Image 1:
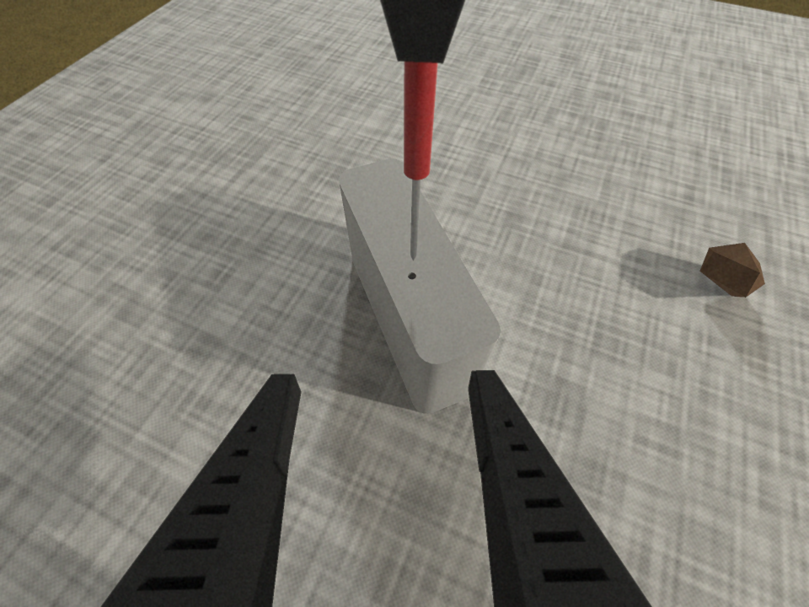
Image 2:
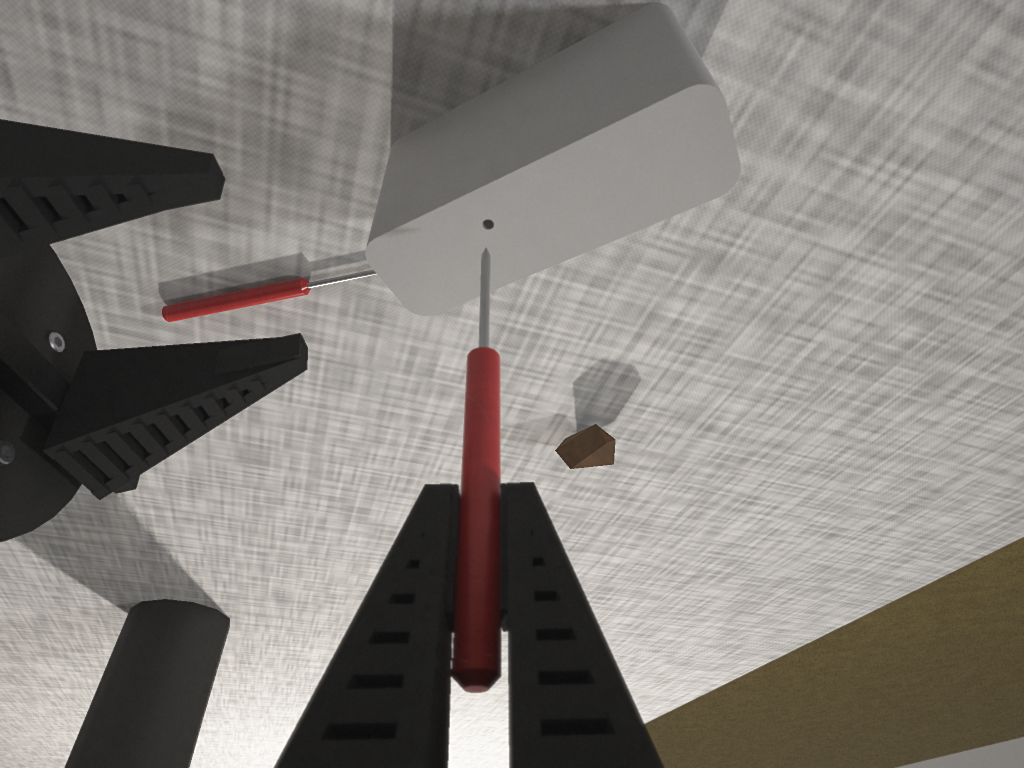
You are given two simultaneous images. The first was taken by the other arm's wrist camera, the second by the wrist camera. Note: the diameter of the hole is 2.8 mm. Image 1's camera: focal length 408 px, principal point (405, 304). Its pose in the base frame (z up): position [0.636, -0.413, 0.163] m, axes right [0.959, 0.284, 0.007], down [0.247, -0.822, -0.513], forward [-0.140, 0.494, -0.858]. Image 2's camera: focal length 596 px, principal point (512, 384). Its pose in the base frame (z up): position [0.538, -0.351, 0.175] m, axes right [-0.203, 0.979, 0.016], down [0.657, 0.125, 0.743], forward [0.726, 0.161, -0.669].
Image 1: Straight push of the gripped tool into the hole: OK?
Yes. It's lined up and straight, so slide it straight in.
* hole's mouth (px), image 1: (411, 275)
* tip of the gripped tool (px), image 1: (413, 260)
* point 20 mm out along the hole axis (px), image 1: (413, 235)
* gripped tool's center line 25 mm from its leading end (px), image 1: (415, 201)
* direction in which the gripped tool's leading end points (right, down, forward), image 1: [-0.01, 0.51, 0.86]
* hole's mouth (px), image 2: (488, 224)
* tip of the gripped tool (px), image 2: (486, 248)
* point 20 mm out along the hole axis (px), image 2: (487, 277)
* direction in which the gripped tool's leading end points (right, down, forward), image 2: [-0.02, -0.74, 0.67]
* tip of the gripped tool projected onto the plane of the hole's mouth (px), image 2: (486, 225)
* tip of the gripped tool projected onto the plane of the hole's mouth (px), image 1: (412, 276)
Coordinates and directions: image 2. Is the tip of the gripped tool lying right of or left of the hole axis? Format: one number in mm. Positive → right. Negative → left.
0
